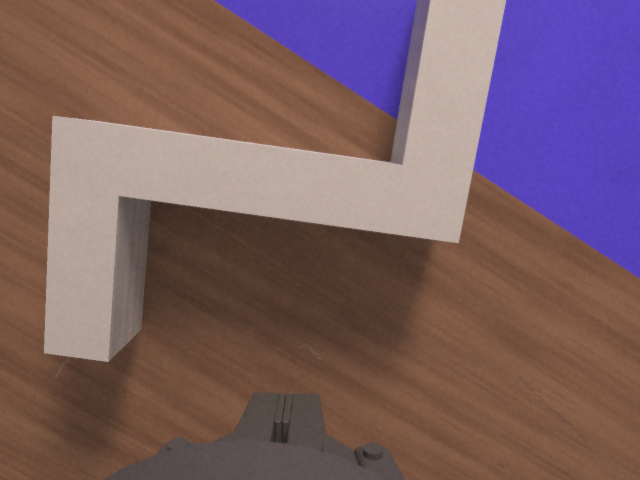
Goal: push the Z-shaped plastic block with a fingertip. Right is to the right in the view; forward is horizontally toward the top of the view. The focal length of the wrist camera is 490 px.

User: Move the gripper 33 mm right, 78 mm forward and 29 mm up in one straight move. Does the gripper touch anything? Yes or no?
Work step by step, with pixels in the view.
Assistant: Path of the gripper's tip: (286, 422) to (434, 148)
Height above the table: 14 mm to 43 mm
Nothing is in the way.
Answer: No
